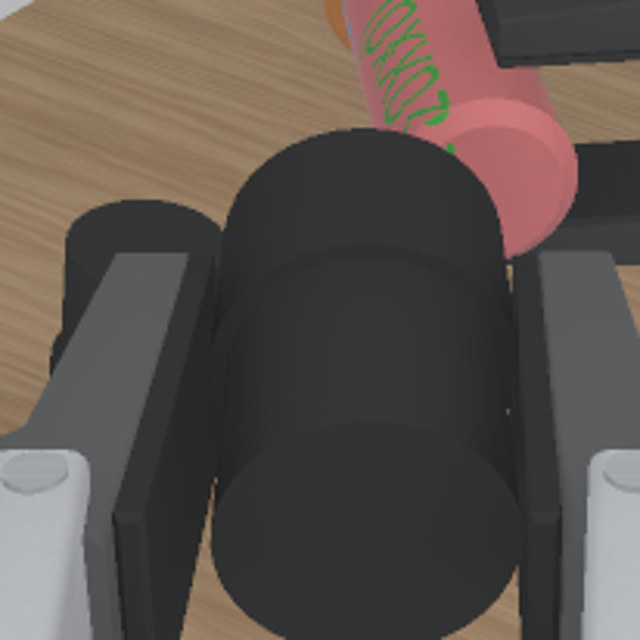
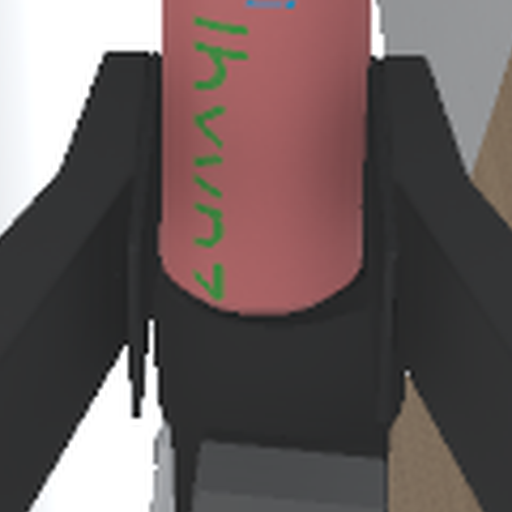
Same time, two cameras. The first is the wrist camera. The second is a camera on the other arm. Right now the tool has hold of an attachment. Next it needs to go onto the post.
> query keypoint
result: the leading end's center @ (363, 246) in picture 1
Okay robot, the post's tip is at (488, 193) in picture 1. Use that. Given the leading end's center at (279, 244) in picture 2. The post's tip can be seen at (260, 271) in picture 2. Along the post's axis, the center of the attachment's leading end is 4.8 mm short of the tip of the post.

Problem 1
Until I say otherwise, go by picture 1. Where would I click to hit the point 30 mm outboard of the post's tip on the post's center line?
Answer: (550, 374)
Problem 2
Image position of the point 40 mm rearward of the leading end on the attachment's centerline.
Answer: (367, 539)
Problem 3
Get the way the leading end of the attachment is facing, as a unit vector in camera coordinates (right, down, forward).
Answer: [-0.05, -0.50, 0.87]
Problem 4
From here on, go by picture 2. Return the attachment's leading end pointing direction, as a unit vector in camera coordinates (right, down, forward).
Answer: [-0.01, -0.85, -0.52]
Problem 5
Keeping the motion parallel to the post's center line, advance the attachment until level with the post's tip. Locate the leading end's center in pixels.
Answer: (280, 204)
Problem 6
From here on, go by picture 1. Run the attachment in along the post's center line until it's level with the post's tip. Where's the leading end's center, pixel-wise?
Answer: (357, 220)
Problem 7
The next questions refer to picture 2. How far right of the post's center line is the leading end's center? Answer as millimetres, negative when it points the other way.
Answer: 1.8
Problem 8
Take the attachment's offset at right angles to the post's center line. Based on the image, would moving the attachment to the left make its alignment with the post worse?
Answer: No
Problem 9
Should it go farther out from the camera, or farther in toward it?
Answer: Farther in toward the camera, 13.3 mm.
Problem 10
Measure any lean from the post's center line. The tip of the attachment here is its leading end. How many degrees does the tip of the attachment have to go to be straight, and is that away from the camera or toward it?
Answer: 6°, away from the camera
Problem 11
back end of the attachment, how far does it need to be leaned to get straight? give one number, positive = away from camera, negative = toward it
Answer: -6°
